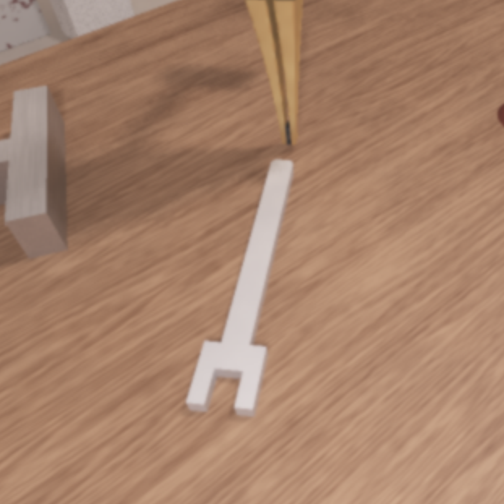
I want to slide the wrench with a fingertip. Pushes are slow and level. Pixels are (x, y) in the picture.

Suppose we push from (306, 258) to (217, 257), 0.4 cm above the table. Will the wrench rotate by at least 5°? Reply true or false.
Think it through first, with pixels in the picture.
In the picture, it goes mostly left.
The center of mass is at (254, 277).
The push's line passes above the center of mass.
Pushing left, above the center of mass, turns it counterclockwise.
Answer: true
